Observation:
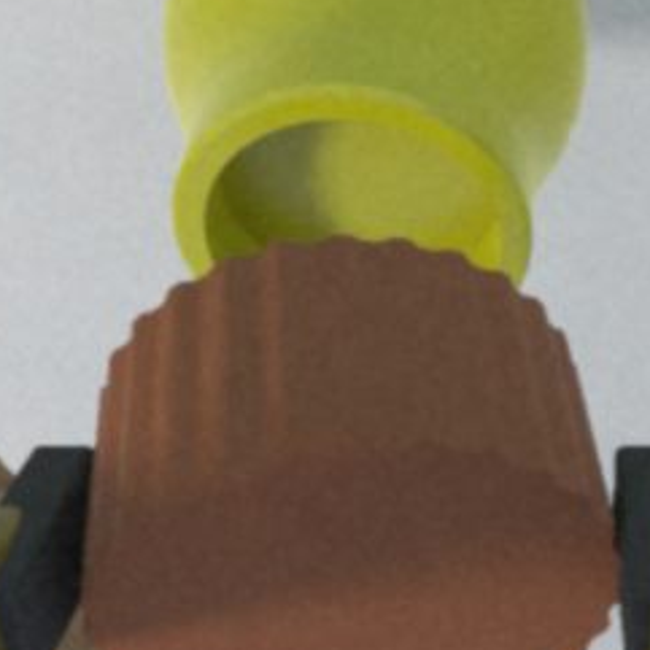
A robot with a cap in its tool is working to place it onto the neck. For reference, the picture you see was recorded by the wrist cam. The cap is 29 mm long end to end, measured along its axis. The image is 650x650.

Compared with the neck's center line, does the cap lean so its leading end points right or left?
Left
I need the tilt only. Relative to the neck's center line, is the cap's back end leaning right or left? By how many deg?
9° right
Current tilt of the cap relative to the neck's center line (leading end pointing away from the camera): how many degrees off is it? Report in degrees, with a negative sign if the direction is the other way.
2
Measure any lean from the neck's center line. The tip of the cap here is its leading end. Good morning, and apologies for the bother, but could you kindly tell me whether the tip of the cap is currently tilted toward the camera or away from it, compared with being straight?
Away
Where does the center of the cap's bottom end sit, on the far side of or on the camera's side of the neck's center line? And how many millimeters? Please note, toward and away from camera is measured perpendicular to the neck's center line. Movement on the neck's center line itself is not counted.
2.3 mm to the camera's side
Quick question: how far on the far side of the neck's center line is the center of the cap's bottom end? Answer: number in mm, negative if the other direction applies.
-2.3
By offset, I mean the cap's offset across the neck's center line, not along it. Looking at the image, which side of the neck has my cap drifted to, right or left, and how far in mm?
Right, 2.1 mm
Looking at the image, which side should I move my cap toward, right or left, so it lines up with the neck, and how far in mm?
Left, 2.1 mm
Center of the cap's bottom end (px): (346, 417)
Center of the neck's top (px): (353, 243)
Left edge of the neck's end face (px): (177, 216)
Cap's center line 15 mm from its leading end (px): (354, 514)
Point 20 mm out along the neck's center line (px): (339, 343)
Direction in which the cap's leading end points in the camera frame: [-0.15, -0.75, 0.65]
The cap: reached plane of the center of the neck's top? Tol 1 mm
No
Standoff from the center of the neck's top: 34.6 mm
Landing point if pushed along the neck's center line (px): (369, 232)
